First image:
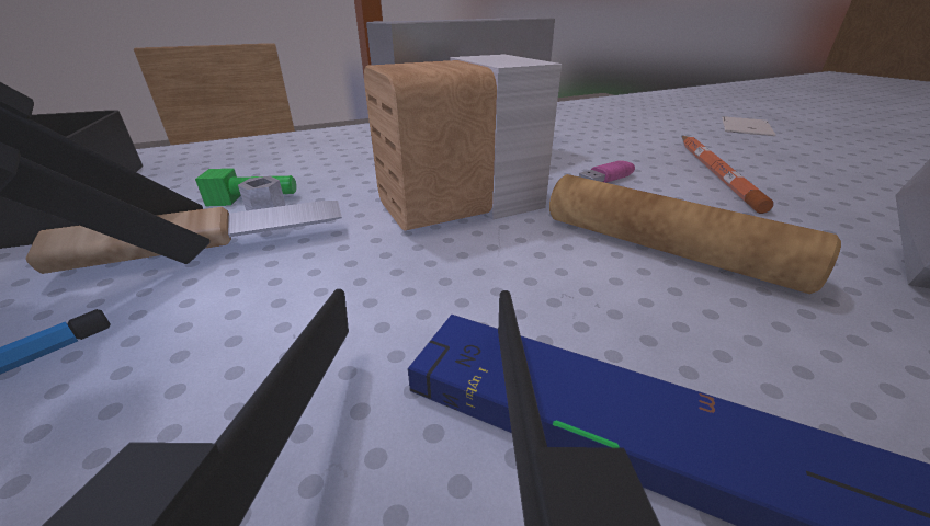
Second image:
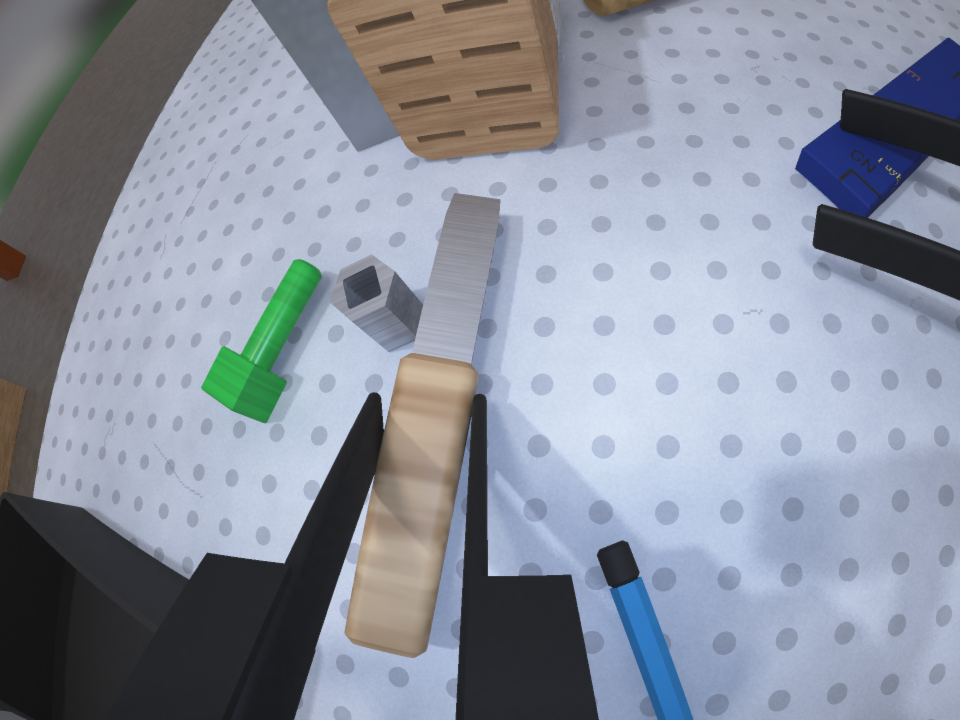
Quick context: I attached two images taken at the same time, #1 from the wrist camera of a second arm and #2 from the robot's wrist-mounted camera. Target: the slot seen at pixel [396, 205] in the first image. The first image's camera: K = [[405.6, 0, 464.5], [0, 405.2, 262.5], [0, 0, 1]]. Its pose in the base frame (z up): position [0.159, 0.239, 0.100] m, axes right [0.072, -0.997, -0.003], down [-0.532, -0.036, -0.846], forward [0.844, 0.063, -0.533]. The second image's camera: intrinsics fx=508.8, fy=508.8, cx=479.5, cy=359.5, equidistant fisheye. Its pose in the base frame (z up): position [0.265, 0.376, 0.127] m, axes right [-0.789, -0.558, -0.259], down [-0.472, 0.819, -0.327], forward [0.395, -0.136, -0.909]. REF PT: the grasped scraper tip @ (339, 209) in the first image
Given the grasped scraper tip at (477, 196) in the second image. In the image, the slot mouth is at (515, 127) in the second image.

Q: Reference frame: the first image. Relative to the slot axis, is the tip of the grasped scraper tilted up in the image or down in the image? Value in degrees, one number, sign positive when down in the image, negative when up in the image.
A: 2
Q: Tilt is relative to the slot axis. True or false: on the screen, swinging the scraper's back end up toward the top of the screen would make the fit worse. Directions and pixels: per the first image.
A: True
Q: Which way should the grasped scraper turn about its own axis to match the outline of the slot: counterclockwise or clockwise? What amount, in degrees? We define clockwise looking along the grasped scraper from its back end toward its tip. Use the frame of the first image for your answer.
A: 15° counterclockwise
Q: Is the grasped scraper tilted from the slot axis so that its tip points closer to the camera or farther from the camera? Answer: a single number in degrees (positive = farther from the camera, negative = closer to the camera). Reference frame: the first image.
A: -5
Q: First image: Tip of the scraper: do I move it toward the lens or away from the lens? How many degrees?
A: Away from the lens, 5°
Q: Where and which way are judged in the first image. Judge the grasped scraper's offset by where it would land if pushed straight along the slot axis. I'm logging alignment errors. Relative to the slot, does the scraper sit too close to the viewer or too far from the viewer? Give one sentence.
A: It sits too far from the viewer.
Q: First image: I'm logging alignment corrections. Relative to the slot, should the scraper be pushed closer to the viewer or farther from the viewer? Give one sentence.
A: It should be pushed closer to the viewer.
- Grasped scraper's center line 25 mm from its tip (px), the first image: (288, 216)
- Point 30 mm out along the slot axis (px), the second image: (509, 201)
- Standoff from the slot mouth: 0.0272 m
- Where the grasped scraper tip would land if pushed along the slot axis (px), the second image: (485, 131)
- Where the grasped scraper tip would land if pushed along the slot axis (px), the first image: (391, 199)
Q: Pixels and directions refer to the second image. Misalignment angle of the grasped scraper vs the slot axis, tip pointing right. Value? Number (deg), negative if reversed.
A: 5
